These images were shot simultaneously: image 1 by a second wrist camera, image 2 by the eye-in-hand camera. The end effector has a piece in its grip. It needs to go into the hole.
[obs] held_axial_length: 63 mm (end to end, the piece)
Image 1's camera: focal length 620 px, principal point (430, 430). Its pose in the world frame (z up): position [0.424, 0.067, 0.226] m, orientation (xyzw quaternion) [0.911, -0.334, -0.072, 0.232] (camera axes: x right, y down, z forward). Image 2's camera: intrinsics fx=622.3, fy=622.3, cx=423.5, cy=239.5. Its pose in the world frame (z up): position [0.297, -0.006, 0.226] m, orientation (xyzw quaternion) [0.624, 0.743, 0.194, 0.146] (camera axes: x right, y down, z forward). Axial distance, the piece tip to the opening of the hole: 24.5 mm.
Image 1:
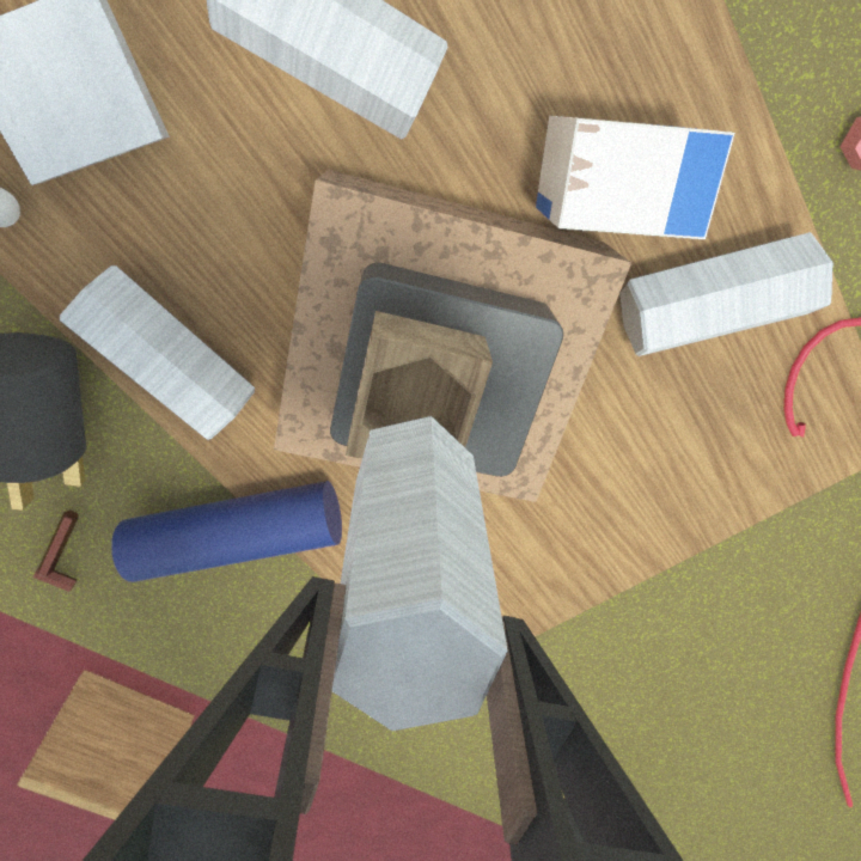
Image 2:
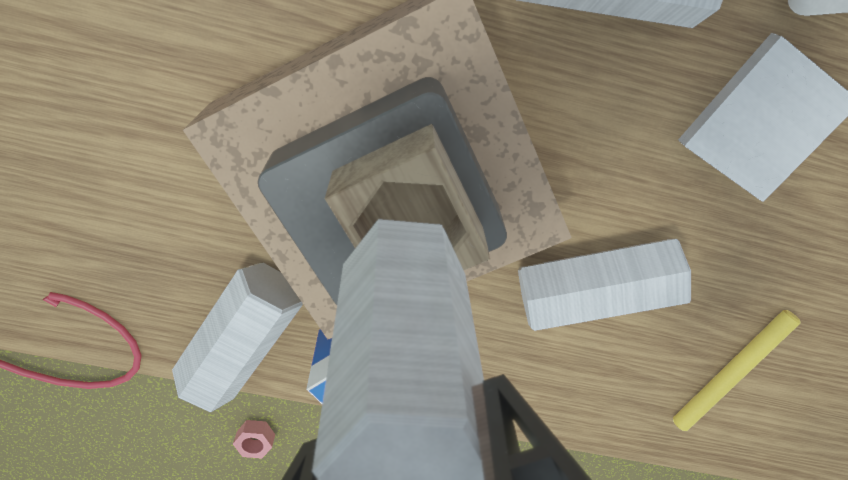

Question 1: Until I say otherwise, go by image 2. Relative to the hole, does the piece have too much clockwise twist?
Yes.
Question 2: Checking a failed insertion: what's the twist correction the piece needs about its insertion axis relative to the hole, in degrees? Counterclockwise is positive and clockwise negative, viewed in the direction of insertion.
2°
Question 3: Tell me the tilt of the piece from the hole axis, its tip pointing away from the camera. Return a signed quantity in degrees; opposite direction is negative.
-1
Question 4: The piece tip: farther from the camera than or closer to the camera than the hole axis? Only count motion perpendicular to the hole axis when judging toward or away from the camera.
closer
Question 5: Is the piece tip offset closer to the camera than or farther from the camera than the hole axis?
closer
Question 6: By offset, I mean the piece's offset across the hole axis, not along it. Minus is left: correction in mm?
1.4 mm
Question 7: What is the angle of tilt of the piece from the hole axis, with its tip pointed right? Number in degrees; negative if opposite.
-1
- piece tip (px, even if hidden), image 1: (414, 466)
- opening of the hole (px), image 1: (416, 411)
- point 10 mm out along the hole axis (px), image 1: (416, 427)
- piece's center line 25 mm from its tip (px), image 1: (414, 527)
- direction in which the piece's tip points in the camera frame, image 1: [-0.03, -0.45, 0.89]
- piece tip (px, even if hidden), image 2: (404, 266)
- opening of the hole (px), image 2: (410, 230)
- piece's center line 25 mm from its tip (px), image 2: (405, 330)
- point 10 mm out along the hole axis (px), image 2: (410, 247)
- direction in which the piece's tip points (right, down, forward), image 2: [-0.04, -0.48, 0.87]
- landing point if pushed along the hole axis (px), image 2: (404, 221)
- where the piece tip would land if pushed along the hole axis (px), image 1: (413, 420)
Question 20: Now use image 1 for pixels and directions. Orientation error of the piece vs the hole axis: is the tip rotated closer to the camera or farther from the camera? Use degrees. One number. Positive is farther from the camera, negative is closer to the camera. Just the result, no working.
1
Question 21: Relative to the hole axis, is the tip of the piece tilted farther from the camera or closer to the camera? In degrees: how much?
1° farther
